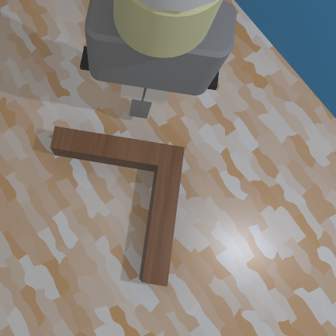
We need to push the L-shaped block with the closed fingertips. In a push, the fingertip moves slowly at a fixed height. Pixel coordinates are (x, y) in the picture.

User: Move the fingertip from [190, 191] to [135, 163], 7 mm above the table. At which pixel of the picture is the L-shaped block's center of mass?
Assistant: [136, 183]

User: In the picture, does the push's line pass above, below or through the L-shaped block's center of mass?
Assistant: Above it

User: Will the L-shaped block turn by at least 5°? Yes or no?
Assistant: Yes
